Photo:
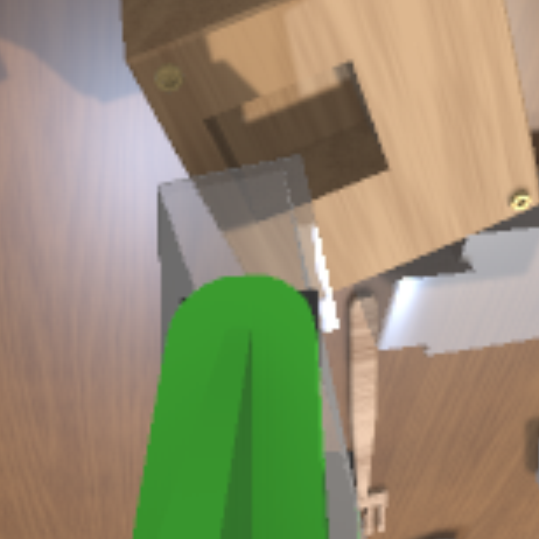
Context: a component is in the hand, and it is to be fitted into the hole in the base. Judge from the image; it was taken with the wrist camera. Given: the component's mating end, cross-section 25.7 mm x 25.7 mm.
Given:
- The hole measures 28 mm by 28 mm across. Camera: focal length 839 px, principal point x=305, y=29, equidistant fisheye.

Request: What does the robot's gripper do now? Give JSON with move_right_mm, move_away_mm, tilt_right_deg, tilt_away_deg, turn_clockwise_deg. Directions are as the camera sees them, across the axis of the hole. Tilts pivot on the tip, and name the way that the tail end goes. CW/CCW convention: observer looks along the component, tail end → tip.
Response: {"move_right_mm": 14.1, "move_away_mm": -8.2, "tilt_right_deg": 5, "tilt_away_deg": 4, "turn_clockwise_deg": -9}
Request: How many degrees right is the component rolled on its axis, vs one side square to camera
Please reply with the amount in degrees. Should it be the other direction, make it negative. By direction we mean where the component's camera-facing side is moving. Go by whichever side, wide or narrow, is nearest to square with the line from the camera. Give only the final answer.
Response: -7
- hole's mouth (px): x=301, y=146
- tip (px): x=244, y=220
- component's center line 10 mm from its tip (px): x=248, y=257
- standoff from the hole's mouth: 6.0 mm
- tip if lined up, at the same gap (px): x=308, y=166
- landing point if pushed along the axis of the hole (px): x=238, y=199
